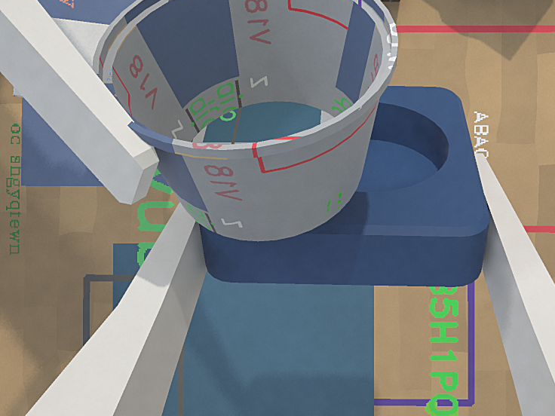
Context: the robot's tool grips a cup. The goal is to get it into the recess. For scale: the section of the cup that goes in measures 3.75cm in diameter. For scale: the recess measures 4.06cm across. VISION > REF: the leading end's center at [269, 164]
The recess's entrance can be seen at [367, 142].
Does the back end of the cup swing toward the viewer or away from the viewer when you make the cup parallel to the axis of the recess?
away
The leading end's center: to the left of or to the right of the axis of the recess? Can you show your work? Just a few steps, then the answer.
Leading end at [269, 164], recess at [367, 142]
Gap along the axis ≈ 12.2 mm
Pushed straight in, it lands at [273, 211]
Its miss has a component of 94.3 px to the left
Scale that way ≈ 4.36 px/mm
Offset = 94.3 / 4.36 = 21.6 mm
Final answer: left
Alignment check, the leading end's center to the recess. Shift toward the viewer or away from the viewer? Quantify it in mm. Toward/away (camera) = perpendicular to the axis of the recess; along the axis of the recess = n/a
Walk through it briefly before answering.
Leading end at [269, 164], recess at [367, 142]
Gap along the axis ≈ 12.2 mm
Pushed straight in, it lands at [273, 211]
Its miss has a component of 66.9 px toward the viewer
Scale that way ≈ 2.56 px/mm
Offset = 66.9 / 2.56 = 26.1 mm
Final answer: 26.1 mm away
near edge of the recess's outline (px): [373, 192]
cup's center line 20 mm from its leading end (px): [256, 89]
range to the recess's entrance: 15.8 cm
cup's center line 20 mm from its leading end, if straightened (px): [263, 75]
